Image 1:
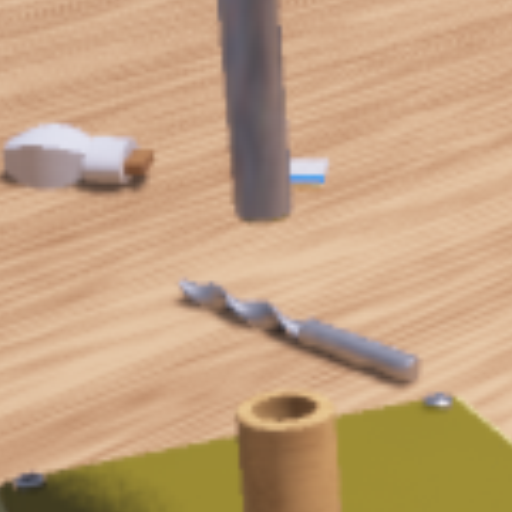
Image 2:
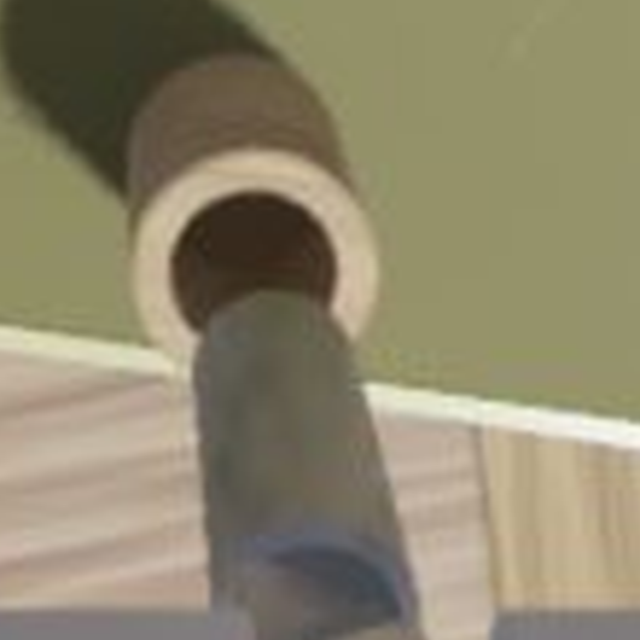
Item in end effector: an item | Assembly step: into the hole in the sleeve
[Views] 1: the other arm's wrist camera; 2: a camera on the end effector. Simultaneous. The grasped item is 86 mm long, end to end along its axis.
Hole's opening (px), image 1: (284, 407)
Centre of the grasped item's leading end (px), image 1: (264, 217)
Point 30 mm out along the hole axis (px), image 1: (269, 207)
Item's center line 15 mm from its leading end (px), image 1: (256, 110)
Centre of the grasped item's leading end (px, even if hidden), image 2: (274, 367)
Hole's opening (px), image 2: (253, 273)
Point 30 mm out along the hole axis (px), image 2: (276, 414)
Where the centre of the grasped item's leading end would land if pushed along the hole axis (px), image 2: (252, 240)
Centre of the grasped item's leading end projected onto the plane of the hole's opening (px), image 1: (278, 403)
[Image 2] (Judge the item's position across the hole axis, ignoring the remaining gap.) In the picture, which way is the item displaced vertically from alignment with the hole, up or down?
Up
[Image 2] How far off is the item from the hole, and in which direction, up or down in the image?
1.9 mm up
